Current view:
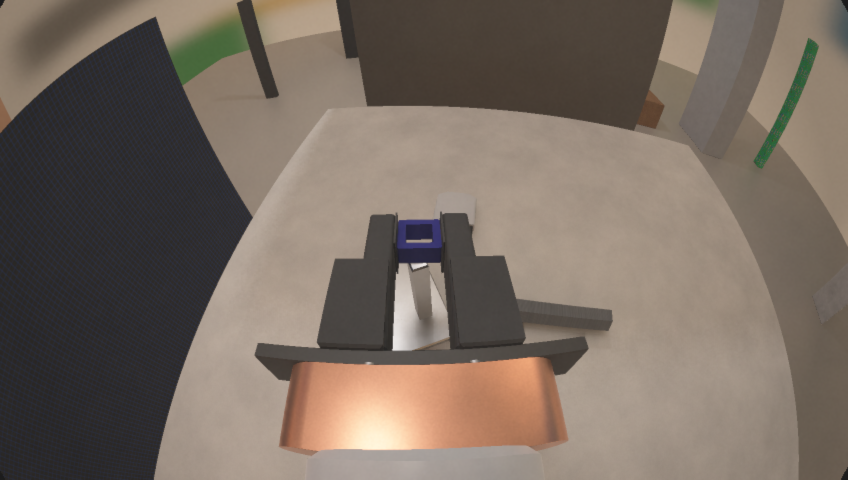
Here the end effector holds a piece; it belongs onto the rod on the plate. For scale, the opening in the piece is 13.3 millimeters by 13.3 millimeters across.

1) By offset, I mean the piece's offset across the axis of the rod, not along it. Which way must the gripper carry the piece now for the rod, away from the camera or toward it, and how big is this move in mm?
Toward the camera, 5 mm.
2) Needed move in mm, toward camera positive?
5 mm
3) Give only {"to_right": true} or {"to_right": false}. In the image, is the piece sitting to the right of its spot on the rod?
{"to_right": true}
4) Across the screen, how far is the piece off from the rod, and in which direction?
2 mm to the right
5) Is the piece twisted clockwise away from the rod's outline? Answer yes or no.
Yes
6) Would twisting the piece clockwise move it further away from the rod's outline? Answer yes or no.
Yes
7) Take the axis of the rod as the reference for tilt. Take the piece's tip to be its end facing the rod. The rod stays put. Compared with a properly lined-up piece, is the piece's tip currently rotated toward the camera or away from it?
The tip is rotated 8° toward the camera.
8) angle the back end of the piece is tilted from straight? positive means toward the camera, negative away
-8°
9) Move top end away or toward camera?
toward
